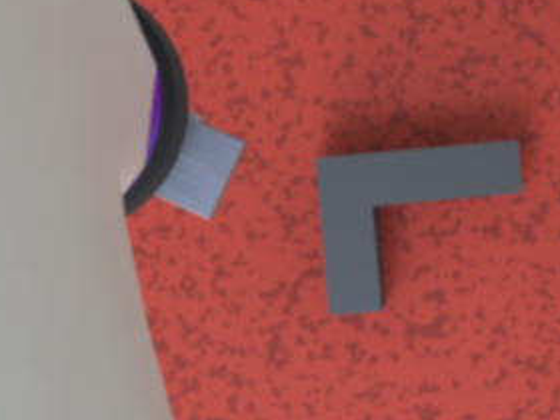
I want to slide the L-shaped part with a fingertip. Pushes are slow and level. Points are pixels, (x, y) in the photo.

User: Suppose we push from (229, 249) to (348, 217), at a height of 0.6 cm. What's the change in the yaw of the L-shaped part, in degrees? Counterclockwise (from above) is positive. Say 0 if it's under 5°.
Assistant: 0
